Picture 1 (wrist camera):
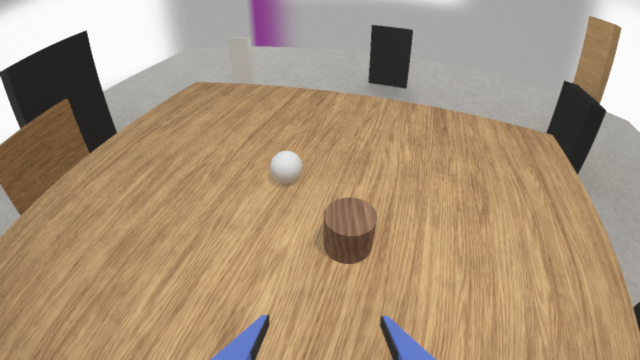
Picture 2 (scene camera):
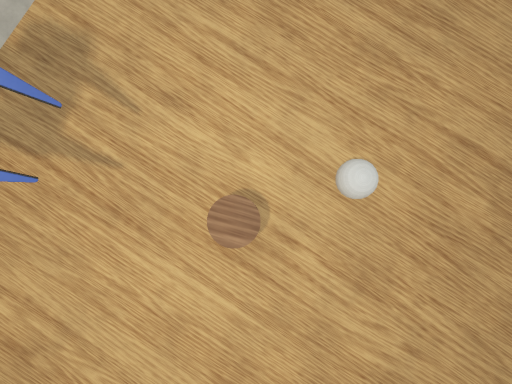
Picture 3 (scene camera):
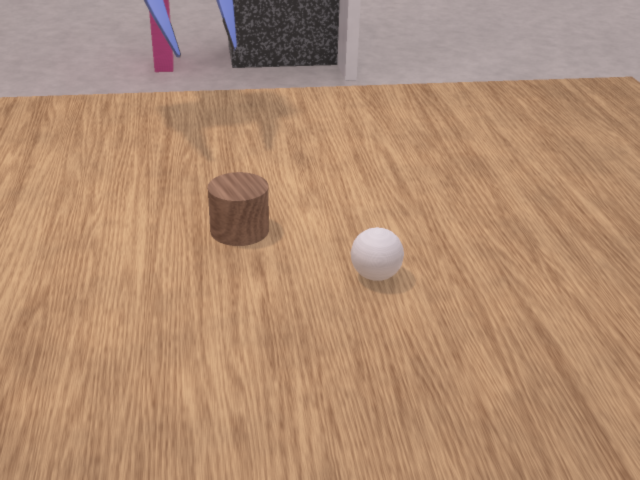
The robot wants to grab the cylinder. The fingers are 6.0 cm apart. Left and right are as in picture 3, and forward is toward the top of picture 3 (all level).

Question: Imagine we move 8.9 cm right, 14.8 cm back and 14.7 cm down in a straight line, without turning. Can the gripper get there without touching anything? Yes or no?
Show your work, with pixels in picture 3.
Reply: Path of the gripper's tip: [207, 52] to [283, 240]
Height above the table: 13.1 cm to -1.5 cm
After 17.0 cm, a finger hits the cylinder at [234, 196].
Answer: No
